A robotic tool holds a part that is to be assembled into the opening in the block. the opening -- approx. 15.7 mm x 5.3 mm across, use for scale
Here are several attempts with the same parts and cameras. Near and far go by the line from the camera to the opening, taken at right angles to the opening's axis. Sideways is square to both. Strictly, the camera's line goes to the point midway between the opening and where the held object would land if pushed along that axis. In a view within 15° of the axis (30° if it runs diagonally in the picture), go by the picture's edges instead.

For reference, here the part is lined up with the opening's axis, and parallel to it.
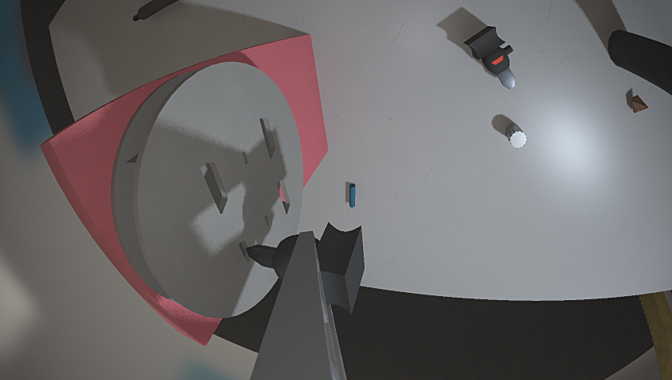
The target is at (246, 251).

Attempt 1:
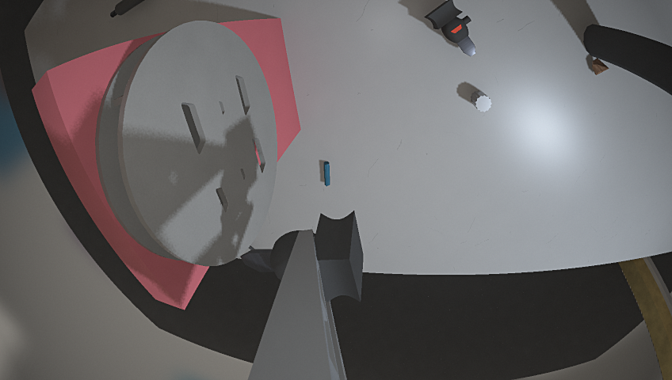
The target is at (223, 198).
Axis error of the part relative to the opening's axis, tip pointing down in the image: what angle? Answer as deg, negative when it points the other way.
6

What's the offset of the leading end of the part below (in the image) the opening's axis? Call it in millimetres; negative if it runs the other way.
31.4

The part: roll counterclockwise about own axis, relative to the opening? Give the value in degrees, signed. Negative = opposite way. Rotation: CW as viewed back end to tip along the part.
0
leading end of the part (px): (243, 259)
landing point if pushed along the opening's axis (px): (221, 256)

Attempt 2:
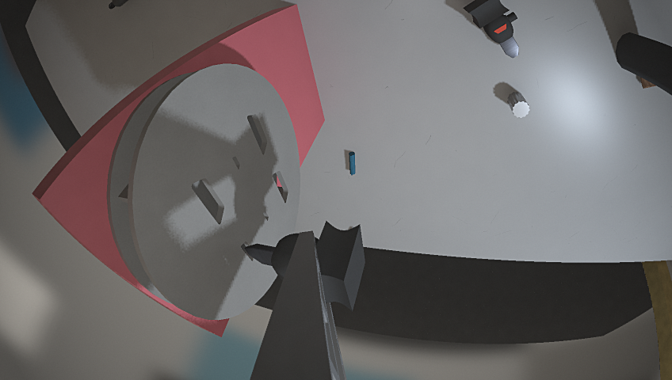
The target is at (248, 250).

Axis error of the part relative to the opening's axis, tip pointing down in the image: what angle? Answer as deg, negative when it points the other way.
0

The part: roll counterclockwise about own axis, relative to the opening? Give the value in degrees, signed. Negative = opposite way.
-4
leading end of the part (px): (247, 250)
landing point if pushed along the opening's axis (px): (242, 249)

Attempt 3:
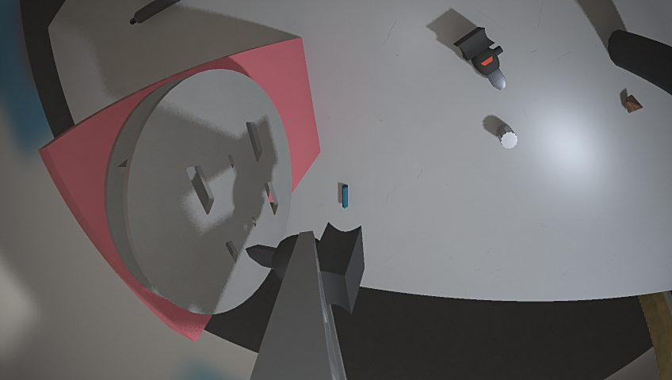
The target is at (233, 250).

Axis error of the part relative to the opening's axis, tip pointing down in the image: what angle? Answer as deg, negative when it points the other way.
0

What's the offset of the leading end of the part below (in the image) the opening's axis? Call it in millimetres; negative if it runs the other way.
-1.2

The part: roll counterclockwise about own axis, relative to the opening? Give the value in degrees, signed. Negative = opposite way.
0
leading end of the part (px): (248, 251)
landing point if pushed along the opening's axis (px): (232, 248)

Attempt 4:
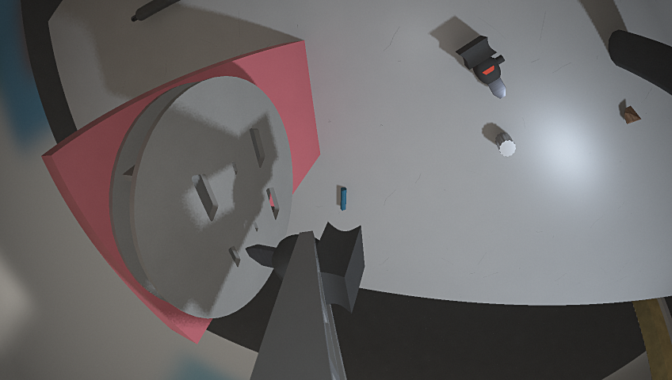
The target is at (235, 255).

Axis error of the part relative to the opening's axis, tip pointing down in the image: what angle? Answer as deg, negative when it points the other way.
1

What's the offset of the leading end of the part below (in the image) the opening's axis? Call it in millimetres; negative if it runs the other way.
-4.2

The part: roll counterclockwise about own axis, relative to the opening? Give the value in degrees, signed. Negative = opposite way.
2
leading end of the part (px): (248, 251)
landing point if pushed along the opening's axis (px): (231, 247)

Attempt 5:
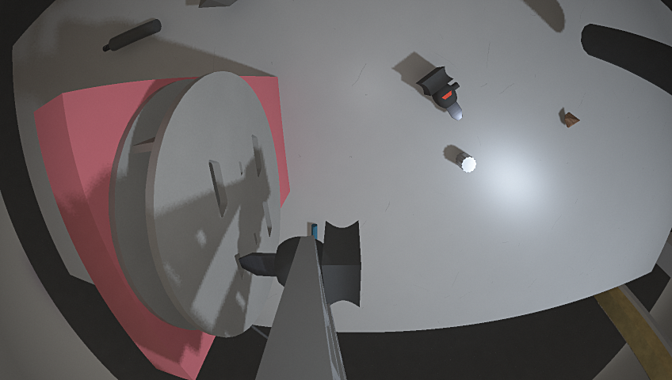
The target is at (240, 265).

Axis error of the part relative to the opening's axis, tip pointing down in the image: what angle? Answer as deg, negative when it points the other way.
0

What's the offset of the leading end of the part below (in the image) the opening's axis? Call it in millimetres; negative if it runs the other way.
-1.6

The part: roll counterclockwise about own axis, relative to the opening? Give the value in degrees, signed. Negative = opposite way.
9
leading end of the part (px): (240, 262)
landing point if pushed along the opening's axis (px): (240, 262)

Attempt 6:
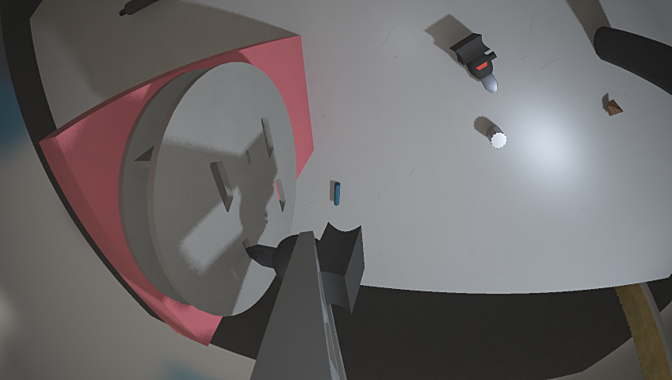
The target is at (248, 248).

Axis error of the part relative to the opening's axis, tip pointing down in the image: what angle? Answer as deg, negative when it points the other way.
-2

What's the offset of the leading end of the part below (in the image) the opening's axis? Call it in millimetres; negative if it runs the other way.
1.5

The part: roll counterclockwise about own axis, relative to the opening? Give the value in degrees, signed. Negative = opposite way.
0
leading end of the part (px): (248, 251)
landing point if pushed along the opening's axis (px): (246, 251)
